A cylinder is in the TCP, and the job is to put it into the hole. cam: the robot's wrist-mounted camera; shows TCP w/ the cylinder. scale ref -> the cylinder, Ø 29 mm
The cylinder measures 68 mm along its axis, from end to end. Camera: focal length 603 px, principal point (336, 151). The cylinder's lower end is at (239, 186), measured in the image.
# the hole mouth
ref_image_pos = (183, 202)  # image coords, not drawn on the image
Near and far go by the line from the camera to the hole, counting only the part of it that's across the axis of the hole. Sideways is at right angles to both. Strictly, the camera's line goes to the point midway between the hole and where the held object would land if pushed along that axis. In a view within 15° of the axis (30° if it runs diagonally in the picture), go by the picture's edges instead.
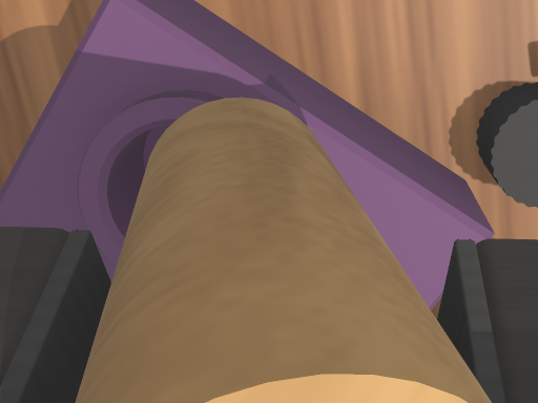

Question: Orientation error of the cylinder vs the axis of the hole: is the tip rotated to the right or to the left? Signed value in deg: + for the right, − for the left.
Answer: -10

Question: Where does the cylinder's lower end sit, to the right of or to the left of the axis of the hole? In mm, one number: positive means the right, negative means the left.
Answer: 6.9

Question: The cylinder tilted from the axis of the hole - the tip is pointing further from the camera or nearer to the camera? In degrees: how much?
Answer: Further, 7°

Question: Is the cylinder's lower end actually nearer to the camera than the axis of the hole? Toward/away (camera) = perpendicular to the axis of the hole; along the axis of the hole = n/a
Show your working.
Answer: Tip at (239, 186), hole at (183, 202)
Gap along the axis ≈ 13.7 mm
Pushed straight in, it lands at (252, 159)
Its miss has a component of 70.5 px nearer to the camera
Scale that way ≈ 5.04 px/mm
Offset = 70.5 / 5.04 = 14.0 mm
Answer: Yes
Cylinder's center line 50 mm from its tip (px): (271, 391)
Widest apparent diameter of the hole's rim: 160 px
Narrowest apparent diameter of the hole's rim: 142 px
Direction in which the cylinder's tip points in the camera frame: [-0.20, -0.28, 0.94]
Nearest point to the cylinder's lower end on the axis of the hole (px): (161, 233)
